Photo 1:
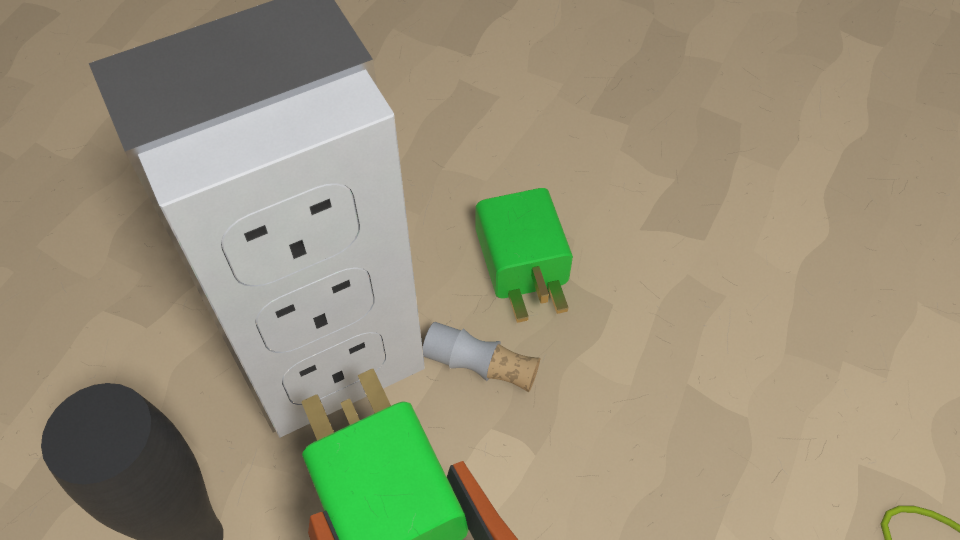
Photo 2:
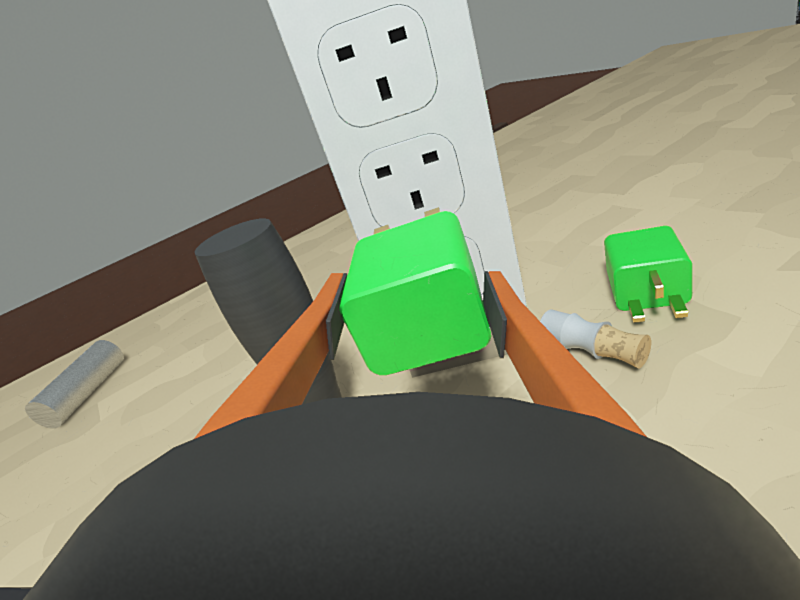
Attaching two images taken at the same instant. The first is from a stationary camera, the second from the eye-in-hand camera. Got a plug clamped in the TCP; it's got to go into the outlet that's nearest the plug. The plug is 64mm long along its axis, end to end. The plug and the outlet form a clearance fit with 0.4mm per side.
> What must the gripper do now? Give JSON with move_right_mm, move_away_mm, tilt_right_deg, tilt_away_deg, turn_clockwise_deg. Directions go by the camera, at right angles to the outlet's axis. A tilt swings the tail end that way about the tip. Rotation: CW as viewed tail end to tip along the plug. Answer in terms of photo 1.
{"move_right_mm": 5.4, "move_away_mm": -15.2, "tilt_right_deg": 2, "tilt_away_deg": 0, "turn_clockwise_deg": 3}
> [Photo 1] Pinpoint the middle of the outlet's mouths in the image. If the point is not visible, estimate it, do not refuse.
(317, 311)
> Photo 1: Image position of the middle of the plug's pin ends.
(343, 396)
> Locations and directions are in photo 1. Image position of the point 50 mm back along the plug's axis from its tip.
(395, 515)
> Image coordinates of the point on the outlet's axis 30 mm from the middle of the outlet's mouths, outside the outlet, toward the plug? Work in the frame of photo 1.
(349, 375)
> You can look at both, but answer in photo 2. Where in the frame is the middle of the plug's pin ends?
(415, 241)
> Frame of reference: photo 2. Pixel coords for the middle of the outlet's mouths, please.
(412, 184)
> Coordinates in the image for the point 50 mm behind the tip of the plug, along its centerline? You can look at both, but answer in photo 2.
(416, 301)
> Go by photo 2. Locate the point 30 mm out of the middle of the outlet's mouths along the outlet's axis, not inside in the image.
(415, 206)
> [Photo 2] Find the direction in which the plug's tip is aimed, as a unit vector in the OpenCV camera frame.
[0.02, -0.51, 0.86]
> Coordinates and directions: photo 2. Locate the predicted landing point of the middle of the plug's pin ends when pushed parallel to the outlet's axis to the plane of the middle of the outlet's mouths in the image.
(412, 218)
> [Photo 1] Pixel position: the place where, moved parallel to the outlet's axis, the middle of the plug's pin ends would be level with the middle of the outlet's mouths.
(313, 335)
